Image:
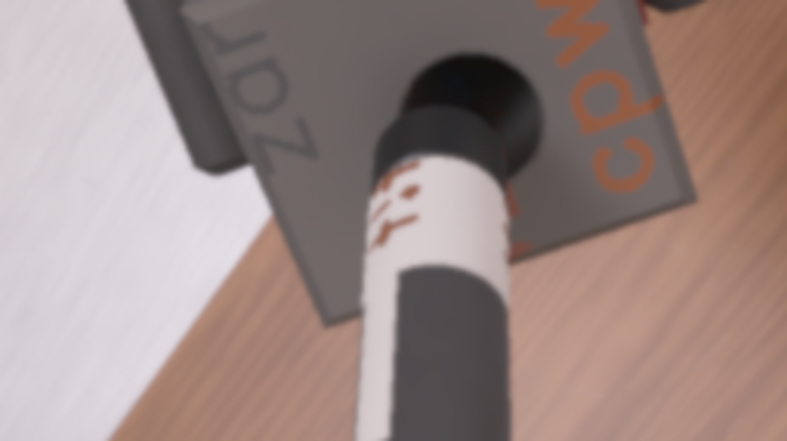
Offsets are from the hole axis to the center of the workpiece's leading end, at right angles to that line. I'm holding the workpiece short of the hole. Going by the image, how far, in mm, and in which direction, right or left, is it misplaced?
3.2 mm, left

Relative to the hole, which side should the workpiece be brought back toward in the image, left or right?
Right

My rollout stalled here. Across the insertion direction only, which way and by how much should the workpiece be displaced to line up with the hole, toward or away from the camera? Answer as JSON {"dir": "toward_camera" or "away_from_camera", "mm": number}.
{"dir": "toward_camera", "mm": 1.4}

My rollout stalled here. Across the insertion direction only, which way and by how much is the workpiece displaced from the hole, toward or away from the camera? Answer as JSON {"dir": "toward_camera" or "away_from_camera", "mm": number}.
{"dir": "away_from_camera", "mm": 1.4}

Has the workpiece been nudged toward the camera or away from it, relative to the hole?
Away from it

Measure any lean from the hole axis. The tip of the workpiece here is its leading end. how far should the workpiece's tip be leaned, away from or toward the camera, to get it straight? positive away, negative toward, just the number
+16°

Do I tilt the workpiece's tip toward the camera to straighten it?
No.
